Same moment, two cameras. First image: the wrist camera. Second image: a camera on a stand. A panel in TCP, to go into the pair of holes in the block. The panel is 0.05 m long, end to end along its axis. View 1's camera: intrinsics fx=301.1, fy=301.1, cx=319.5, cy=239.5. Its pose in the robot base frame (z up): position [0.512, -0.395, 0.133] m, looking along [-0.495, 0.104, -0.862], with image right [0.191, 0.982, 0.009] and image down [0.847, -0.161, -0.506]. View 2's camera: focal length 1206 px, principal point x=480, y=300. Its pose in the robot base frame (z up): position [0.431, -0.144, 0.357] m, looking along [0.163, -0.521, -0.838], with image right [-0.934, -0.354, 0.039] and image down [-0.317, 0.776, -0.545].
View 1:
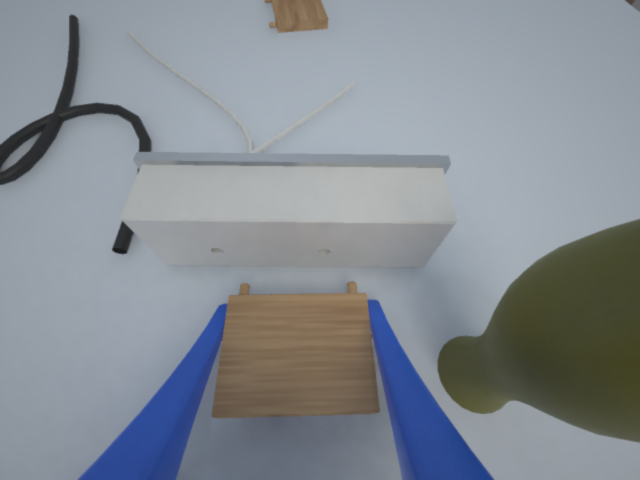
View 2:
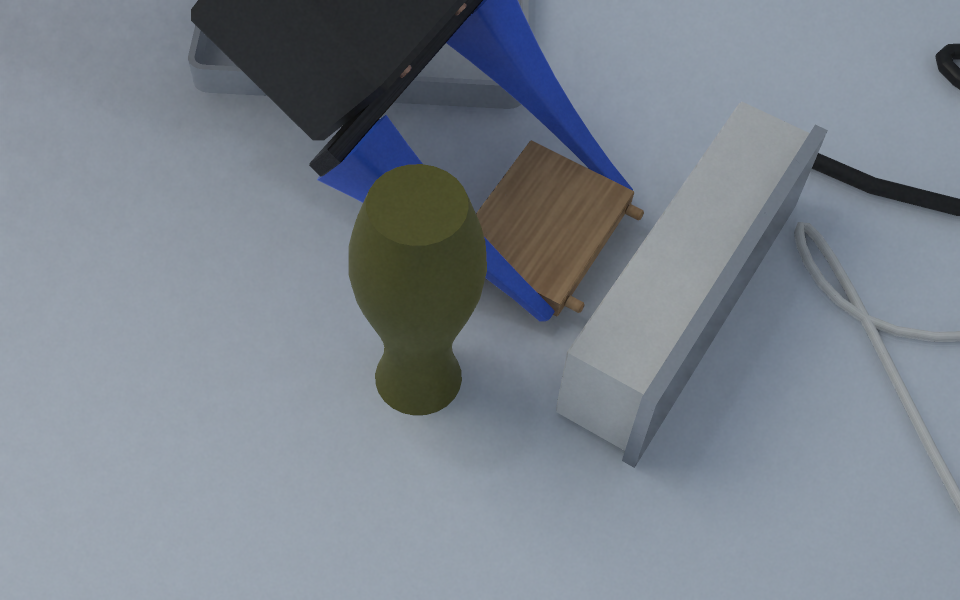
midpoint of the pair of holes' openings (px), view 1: x=270, y=251
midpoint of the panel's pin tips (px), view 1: x=298, y=283
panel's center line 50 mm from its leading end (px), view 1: x=296, y=415
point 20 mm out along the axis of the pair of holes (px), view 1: x=266, y=295
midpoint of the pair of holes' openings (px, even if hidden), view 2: x=661, y=239
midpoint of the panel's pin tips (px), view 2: x=613, y=261
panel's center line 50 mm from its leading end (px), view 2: x=491, y=198
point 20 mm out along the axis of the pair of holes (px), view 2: x=611, y=214
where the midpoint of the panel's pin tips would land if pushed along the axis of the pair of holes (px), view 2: x=641, y=276
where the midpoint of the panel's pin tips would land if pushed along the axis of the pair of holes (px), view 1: x=299, y=259
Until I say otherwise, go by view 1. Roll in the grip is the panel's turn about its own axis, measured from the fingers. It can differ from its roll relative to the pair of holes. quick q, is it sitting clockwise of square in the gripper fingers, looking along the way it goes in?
yes
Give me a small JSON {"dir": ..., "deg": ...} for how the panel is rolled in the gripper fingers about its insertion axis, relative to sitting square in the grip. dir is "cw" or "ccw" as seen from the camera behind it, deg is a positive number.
{"dir": "cw", "deg": 2.0}
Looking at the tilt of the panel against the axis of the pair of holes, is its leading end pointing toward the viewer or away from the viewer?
away
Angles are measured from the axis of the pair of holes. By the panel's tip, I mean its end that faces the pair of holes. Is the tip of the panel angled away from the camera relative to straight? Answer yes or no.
yes
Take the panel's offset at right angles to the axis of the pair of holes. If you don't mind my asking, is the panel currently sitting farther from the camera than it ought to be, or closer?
farther
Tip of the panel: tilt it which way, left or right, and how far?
1.5° to the right
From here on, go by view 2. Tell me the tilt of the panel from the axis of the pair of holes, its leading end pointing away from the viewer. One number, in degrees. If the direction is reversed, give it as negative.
2.7
